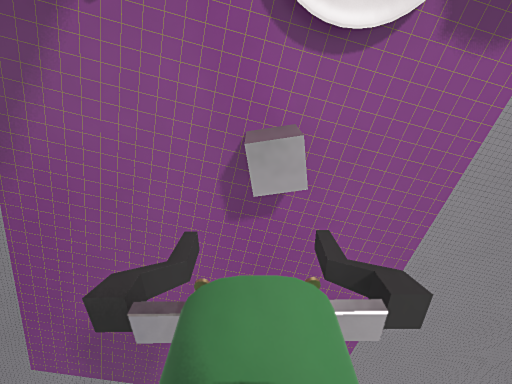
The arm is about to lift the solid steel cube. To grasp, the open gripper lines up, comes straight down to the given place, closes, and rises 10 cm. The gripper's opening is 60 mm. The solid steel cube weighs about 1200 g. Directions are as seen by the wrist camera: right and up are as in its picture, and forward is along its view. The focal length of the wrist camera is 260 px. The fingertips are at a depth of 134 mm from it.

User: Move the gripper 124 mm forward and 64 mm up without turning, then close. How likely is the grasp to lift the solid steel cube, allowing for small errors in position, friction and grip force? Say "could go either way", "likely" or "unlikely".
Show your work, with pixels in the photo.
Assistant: Open fingertips: (225, 153) and (286, 152)
Their height above the table: 31 mm
Way in: a finger hits the solid steel cube at (296, 164).
Answer: unlikely

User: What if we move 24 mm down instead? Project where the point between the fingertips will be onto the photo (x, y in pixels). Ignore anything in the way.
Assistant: (257, 286)

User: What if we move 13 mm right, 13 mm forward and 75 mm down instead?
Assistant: (279, 368)

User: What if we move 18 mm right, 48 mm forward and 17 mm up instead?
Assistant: (281, 203)

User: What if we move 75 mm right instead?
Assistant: (403, 240)

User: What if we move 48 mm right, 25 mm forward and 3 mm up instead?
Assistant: (335, 228)

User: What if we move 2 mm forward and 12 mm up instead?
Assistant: (256, 217)

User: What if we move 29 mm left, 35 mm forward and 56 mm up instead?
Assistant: (212, 143)
